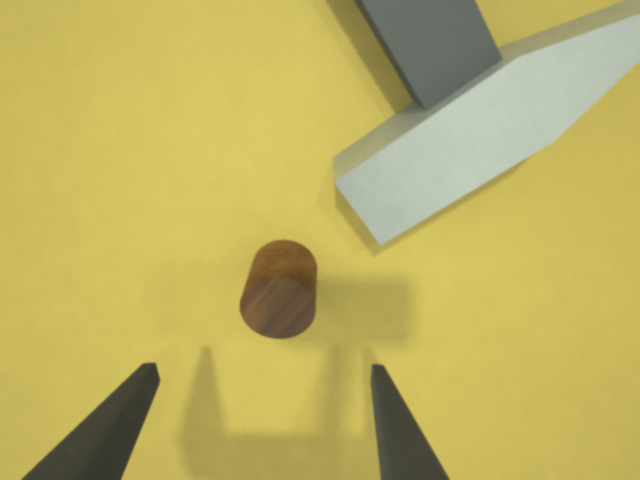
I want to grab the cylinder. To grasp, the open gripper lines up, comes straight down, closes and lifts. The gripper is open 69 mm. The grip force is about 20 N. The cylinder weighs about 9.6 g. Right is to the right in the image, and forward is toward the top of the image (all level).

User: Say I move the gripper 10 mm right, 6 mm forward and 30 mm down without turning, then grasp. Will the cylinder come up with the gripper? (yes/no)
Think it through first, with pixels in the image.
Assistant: Open fingertips: (209, 300) and (388, 301)
Their height above the table: 17 mm
Way in: clear.
The fingers overlap it by 11 mm from their tips.
Width at the pads: 27 mm
Once gripped, the pads press on it head-on.
Weight: about 9.6 g
Center of mass: (281, 287), 4 mm horizontally from the middle of where it's gripped
The pads can hold that.
Answer: yes
